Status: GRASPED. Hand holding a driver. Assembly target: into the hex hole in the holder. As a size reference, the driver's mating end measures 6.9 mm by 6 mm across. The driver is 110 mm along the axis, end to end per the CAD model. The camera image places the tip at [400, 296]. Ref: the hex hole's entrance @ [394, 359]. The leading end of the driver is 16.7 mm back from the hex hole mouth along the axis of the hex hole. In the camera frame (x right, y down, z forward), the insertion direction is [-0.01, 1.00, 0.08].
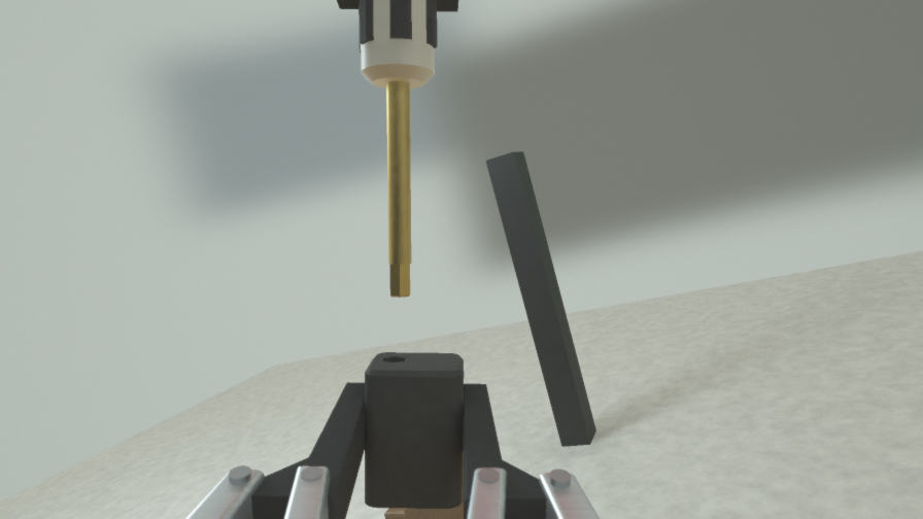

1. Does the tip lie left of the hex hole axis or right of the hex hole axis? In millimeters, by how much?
Right, 2 mm
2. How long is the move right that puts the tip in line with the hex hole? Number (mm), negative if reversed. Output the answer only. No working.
-2
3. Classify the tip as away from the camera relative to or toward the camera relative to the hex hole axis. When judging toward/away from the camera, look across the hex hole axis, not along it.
Away
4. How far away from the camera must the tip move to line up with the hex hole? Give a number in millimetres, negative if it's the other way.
-12
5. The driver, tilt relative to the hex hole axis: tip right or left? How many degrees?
Right, 0.9°
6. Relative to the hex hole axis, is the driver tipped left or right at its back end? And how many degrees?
Left, 0.9°
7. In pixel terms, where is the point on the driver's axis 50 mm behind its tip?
[398, 130]
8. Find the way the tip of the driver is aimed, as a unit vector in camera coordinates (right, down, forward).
[0.00, 1.00, 0.06]
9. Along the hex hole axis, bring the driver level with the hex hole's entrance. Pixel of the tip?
[400, 349]
